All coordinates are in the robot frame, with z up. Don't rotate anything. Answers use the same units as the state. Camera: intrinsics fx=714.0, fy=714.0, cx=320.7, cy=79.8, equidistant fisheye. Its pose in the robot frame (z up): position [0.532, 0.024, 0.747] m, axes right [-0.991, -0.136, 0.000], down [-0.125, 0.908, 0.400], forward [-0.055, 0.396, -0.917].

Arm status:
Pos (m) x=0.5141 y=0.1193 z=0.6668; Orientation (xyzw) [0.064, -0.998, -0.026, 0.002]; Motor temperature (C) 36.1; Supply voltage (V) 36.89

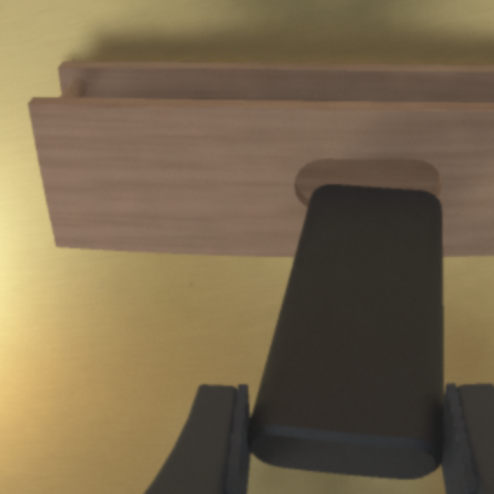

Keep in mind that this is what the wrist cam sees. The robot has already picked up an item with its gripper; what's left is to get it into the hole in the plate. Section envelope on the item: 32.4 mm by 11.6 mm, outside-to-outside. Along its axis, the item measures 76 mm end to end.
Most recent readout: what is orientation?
[0.064, -0.998, -0.026, 0.002]
